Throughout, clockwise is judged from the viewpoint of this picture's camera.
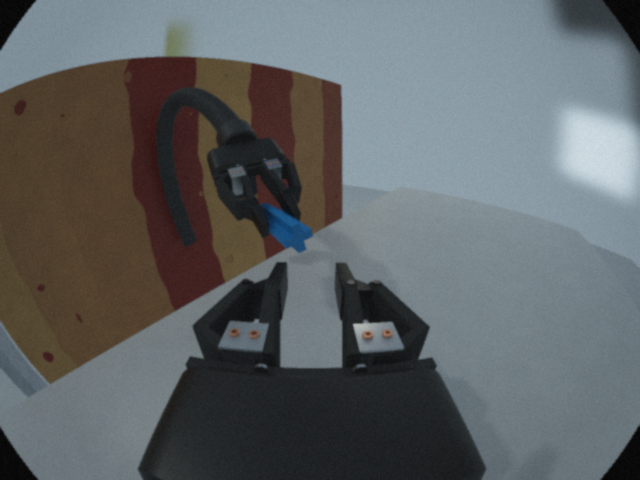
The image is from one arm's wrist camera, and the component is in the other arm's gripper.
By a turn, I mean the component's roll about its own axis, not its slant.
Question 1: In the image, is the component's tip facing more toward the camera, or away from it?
toward

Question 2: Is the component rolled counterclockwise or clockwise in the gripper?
counterclockwise

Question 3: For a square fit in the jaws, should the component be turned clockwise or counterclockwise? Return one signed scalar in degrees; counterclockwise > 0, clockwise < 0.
-7
